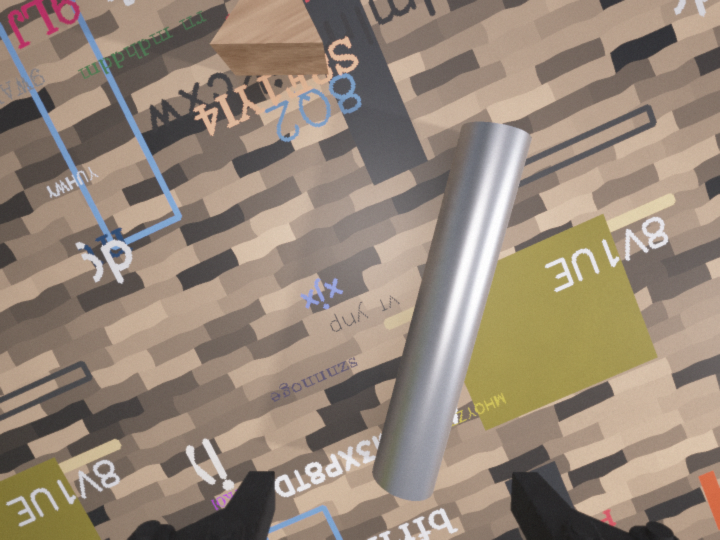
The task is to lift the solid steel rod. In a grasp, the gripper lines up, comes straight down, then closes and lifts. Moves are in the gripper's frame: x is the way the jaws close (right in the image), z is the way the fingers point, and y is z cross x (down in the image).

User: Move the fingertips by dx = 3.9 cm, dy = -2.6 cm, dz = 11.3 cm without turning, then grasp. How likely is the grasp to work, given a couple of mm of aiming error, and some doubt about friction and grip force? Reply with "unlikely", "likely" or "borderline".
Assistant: borderline
